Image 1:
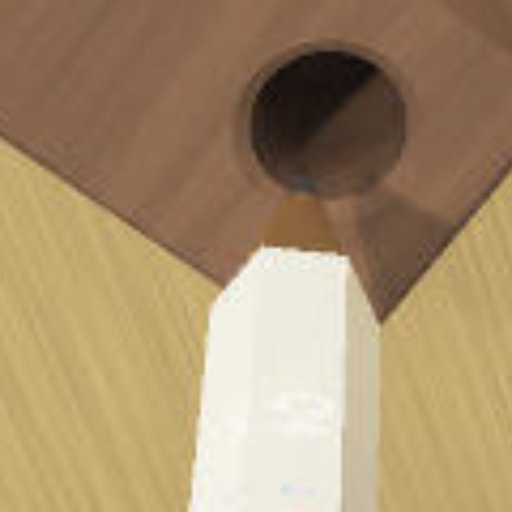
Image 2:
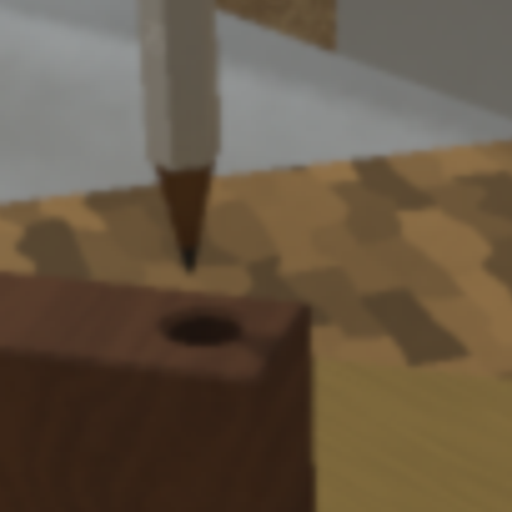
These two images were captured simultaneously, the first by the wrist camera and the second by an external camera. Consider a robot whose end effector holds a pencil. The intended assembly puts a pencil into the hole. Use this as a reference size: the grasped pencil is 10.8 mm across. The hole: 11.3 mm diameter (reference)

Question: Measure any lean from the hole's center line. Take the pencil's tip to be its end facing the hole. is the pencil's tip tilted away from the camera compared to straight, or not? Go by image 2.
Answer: yes
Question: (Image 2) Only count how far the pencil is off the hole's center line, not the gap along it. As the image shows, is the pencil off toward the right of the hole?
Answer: No
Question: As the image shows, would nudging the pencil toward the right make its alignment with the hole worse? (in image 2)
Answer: No
